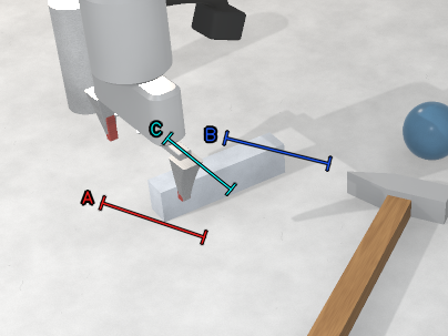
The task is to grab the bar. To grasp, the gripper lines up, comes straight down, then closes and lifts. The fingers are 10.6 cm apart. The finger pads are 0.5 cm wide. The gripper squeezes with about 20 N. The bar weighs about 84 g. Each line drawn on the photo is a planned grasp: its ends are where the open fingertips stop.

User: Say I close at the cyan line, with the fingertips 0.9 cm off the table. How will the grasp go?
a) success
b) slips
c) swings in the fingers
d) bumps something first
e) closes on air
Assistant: a
